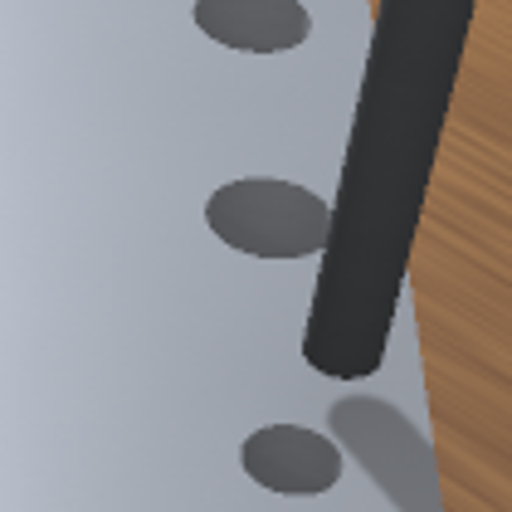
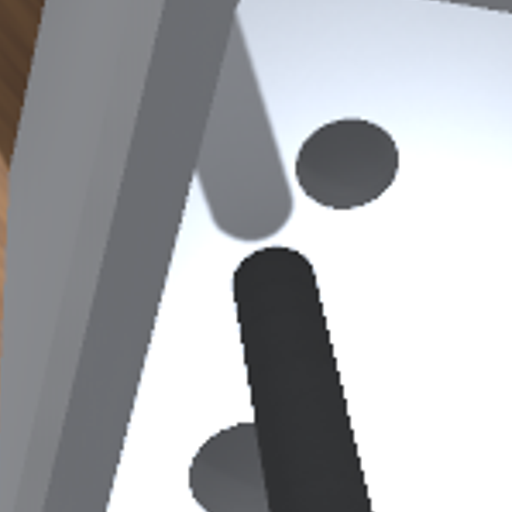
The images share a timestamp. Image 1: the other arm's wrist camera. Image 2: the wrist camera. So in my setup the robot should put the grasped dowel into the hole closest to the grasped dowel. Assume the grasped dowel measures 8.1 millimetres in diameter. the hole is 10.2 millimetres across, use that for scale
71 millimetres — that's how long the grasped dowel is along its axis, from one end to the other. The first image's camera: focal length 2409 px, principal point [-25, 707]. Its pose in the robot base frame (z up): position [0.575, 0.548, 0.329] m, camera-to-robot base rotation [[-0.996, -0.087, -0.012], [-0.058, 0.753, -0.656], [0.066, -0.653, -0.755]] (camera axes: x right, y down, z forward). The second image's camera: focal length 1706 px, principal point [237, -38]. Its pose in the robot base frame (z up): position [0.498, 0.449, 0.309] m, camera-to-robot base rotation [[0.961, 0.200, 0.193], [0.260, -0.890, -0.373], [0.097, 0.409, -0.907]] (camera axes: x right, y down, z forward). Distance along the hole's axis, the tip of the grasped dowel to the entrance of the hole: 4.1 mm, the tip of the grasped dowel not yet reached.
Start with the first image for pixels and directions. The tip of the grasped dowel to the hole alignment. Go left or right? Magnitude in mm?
left, 2.5 mm

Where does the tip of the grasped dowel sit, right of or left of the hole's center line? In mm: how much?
right, 2.5 mm

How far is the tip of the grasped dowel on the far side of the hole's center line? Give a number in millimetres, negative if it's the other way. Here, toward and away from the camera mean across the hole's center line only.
12.3

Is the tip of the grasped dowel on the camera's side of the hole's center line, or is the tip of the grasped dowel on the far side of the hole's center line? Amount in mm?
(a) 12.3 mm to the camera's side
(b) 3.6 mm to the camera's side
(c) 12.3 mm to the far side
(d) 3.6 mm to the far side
c

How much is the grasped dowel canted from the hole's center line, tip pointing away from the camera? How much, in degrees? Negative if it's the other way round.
1

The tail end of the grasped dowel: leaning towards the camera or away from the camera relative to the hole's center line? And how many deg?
towards, 1°
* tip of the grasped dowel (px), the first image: [341, 354]
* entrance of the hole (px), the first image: [291, 459]
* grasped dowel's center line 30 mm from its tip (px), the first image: [402, 105]
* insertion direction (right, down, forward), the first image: [-0.07, 0.65, 0.75]
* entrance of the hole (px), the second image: [347, 164]
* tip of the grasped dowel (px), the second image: [273, 279]
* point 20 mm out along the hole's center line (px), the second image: [383, 284]
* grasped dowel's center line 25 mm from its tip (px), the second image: [308, 450]
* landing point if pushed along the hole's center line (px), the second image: [268, 256]
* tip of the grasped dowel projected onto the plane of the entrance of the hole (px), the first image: [334, 385]

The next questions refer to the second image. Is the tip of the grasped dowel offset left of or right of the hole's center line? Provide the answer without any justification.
left

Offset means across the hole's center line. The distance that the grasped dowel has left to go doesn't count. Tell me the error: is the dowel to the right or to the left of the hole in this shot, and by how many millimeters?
To the left, 9.6 millimeters

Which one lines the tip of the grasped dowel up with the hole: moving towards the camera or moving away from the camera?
towards

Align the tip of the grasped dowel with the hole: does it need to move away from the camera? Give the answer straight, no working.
no
